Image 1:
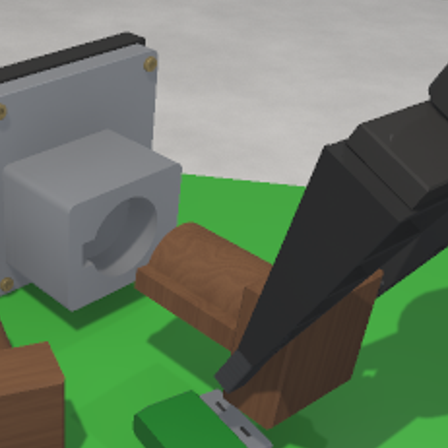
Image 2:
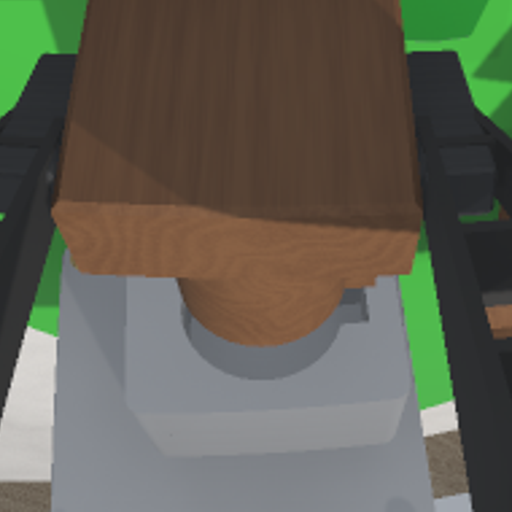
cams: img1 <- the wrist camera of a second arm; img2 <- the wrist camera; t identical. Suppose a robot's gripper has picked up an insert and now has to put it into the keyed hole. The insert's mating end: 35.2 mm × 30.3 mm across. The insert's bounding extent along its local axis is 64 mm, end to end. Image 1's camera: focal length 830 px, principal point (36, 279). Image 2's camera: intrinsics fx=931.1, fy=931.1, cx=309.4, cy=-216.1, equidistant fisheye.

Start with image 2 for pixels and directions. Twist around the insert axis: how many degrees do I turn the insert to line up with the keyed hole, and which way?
4°, counterclockwise
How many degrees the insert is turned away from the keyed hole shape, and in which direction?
4° clockwise
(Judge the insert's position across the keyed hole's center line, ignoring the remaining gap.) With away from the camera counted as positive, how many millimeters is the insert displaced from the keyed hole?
-3.8 mm
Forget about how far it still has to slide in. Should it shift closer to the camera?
No
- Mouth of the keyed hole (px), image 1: (125, 237)
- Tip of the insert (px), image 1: (176, 261)
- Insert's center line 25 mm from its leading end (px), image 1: (230, 293)
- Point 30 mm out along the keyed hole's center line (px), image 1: (182, 272)
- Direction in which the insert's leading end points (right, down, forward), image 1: [-0.61, -0.44, 0.66]
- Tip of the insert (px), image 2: (261, 270)
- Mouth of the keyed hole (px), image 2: (261, 306)
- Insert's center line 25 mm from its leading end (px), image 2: (254, 207)
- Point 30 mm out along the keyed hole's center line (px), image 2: (253, 246)
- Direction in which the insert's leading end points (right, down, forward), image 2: [0.00, 0.81, 0.59]
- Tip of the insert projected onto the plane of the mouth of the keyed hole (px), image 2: (268, 322)
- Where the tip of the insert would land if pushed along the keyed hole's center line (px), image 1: (124, 229)
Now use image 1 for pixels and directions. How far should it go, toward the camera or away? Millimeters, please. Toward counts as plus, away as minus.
-3.3 mm
